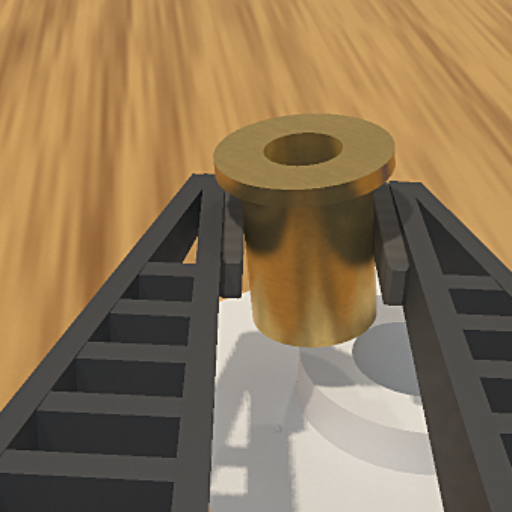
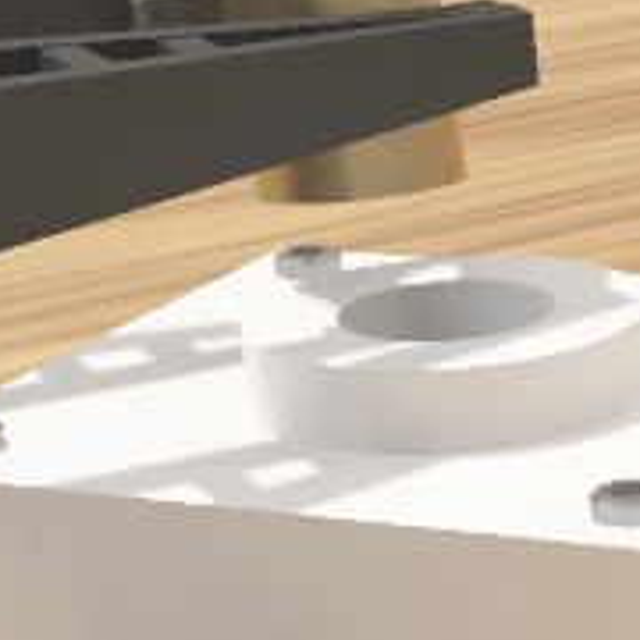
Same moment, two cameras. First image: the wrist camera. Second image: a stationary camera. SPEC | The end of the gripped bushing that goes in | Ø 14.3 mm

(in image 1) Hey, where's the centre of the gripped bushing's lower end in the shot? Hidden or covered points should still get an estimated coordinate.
(314, 311)

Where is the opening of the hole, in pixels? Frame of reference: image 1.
(414, 357)

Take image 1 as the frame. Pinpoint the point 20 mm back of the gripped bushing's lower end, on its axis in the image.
(303, 154)

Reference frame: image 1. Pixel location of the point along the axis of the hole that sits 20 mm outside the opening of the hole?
(435, 207)

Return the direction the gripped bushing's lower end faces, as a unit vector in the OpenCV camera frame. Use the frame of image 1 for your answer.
[0.11, 0.90, 0.43]

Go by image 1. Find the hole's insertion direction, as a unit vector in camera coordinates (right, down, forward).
[-0.02, 0.89, 0.45]

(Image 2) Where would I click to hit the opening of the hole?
(447, 309)

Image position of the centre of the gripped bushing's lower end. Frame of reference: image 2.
(362, 187)

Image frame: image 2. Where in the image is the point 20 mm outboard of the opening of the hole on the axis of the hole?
(415, 11)

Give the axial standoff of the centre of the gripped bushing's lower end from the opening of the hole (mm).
5.9 mm

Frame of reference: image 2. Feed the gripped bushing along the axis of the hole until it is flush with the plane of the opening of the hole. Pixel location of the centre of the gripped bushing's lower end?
(372, 270)

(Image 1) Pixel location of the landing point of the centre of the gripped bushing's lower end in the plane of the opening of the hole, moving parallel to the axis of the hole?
(310, 353)

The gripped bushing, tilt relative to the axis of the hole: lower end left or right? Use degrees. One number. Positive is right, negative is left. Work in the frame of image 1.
+7

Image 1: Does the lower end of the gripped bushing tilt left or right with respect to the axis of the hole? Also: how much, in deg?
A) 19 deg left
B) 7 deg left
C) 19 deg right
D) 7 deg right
D

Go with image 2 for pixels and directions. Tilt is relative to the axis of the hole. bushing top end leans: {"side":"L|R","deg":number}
{"side":"L","deg":2}

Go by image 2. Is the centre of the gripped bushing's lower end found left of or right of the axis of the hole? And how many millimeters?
left, 4.7 mm

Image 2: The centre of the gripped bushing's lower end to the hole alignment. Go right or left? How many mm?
right, 4.7 mm

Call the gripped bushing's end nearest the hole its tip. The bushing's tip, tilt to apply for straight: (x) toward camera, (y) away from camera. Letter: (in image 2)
y
